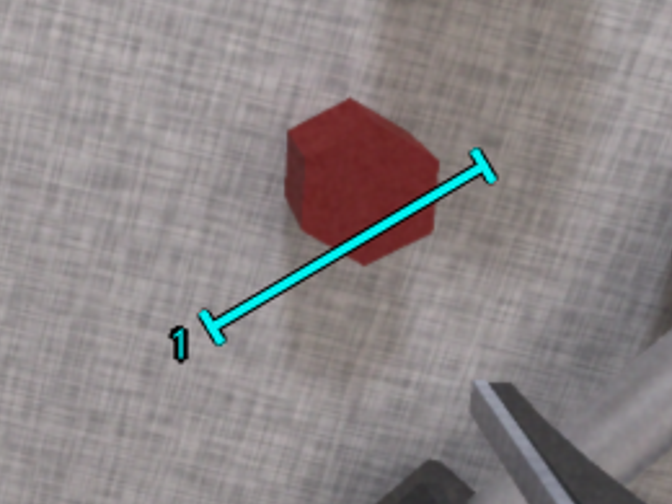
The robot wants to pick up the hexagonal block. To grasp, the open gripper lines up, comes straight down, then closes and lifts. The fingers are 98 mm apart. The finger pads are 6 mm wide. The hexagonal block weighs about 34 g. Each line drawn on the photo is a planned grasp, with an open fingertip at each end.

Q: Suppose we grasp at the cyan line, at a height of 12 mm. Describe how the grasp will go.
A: A finger catches its edge, and pushes it aside.
